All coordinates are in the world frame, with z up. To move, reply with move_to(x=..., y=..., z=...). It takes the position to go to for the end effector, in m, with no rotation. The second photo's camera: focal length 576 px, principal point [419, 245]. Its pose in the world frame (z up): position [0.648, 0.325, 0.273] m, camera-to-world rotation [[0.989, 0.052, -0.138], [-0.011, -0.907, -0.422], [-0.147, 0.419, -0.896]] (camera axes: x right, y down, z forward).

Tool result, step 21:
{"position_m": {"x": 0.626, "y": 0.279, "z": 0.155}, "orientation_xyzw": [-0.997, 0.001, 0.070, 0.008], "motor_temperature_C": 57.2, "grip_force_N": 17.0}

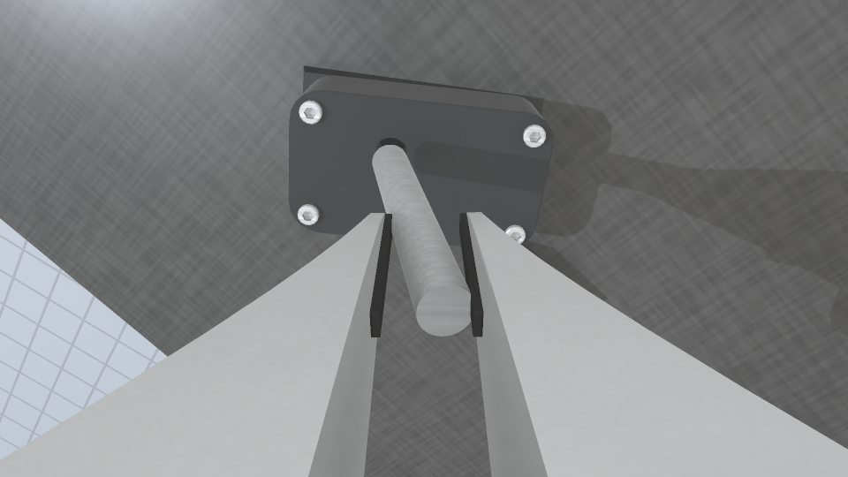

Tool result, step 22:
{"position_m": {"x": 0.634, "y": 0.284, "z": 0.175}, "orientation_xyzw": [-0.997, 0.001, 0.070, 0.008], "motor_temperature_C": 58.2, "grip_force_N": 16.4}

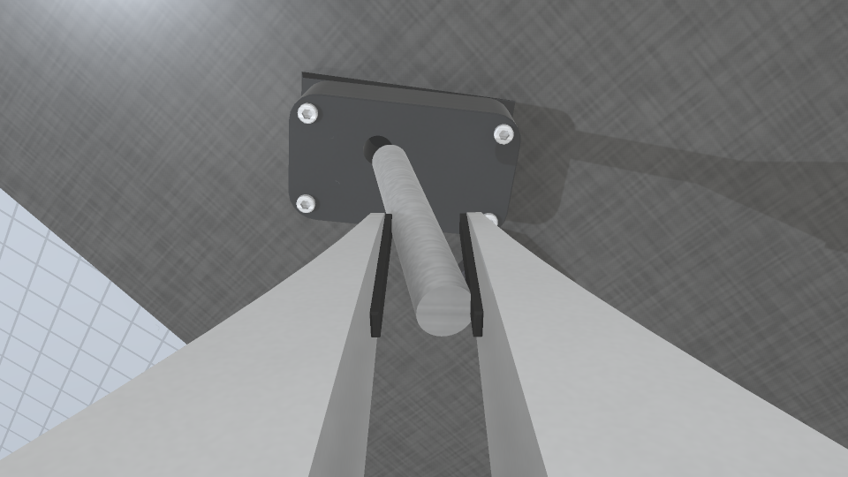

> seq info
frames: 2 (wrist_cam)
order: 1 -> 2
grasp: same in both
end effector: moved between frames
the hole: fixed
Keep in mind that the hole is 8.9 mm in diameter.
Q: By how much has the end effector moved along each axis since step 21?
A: {"x": 0.008, "y": 0.005, "z": 0.020}
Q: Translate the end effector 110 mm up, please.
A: move_to(x=0.634, y=0.284, z=0.285)
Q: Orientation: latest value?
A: [-0.997, 0.001, 0.070, 0.008]
